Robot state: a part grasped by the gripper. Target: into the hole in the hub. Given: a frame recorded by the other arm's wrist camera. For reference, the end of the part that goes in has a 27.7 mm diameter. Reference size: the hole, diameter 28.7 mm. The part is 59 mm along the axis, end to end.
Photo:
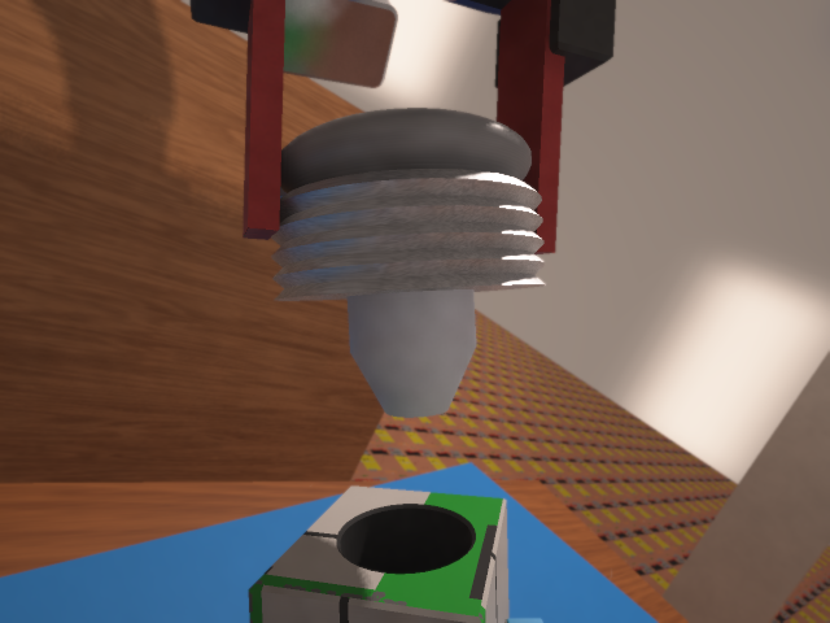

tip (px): (416, 410)
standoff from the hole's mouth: 26.5 mm
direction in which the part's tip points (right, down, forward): [0.06, 1.00, 0.01]
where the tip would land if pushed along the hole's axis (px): (420, 528)
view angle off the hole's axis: 63.2°
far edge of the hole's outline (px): (406, 505)
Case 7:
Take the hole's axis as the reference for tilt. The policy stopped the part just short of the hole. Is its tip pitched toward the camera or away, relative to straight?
Its tip is pitched toward the camera.
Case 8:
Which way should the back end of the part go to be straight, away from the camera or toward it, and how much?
Toward the camera, 1.6 degrees.
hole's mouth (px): (406, 533)
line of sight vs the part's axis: 77.8°
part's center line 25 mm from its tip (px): (410, 296)
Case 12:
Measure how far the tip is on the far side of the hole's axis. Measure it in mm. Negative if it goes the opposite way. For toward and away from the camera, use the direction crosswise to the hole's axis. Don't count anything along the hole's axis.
2.4
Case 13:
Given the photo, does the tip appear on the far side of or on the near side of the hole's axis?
far side
